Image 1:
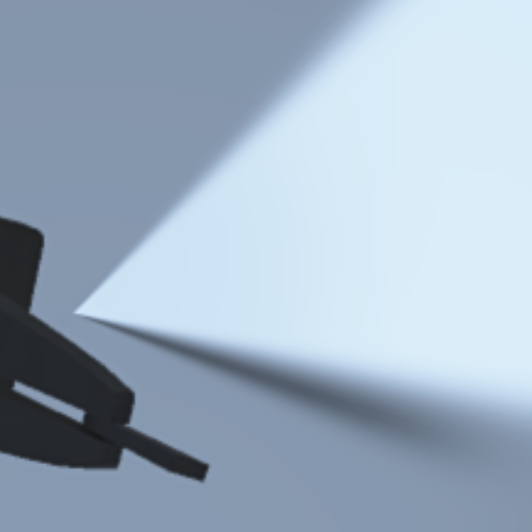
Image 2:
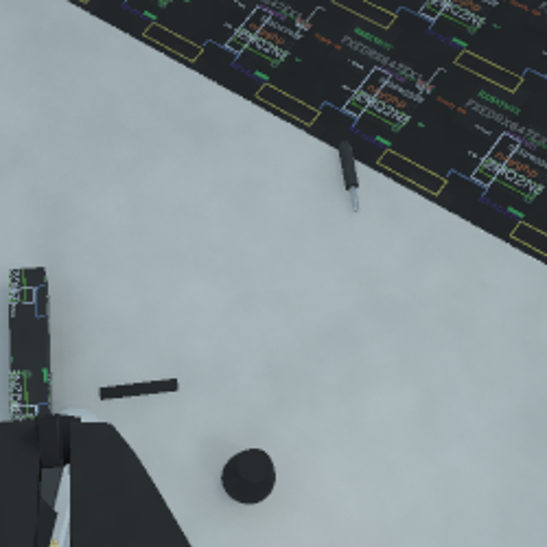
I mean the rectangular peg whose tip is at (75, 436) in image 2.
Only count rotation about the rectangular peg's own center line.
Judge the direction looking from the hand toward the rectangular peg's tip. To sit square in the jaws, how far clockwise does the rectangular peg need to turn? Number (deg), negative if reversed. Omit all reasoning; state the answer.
+7.4
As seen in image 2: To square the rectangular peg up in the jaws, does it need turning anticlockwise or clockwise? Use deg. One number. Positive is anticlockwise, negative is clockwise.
-7.4
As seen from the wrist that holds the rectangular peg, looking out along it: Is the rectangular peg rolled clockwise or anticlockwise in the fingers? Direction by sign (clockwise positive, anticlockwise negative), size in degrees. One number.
-7.4
